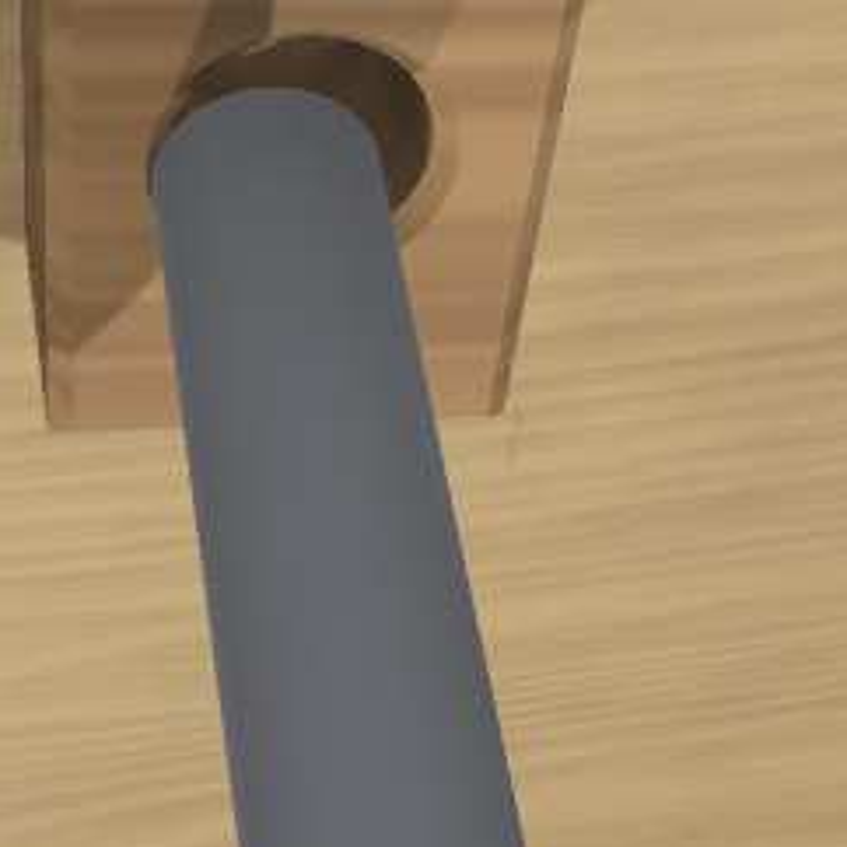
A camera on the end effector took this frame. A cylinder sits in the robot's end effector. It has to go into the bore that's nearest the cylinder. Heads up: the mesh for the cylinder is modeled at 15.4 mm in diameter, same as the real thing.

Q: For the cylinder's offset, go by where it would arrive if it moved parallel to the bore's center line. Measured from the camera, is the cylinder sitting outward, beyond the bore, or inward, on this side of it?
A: Inward
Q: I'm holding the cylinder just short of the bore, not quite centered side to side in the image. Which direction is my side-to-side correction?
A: Rightward.
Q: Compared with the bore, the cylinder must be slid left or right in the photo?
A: Right
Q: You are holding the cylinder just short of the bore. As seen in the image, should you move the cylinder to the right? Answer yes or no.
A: Yes
